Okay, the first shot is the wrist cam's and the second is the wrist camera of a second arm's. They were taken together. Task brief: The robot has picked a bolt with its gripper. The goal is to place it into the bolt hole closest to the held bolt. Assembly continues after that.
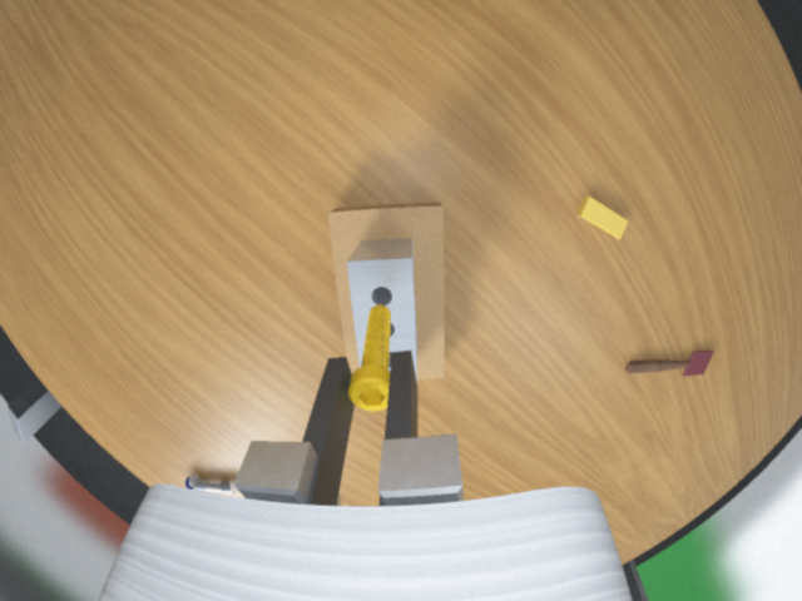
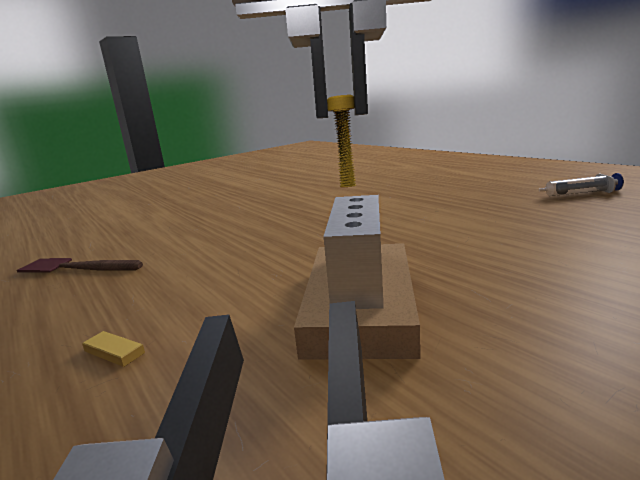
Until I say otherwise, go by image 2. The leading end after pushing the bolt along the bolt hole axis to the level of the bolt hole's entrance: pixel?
[350, 225]

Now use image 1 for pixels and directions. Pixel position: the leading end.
[380, 313]

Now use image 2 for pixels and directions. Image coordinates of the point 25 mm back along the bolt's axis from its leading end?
[344, 142]

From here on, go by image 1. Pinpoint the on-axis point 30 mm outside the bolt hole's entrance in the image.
[375, 322]

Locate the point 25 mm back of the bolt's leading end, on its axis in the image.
[376, 348]

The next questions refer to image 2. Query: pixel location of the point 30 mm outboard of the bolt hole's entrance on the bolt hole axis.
[349, 175]

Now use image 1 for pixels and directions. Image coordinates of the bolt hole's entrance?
[381, 296]

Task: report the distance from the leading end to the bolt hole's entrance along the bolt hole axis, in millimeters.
24.1 mm

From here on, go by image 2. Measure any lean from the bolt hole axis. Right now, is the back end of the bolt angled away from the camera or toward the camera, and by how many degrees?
Away from the camera, 7 degrees

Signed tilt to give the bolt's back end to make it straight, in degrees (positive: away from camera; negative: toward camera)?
-7°

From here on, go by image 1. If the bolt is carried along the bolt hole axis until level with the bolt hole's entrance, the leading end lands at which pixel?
[384, 293]

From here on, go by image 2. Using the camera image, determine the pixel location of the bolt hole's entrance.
[353, 224]

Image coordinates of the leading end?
[348, 186]
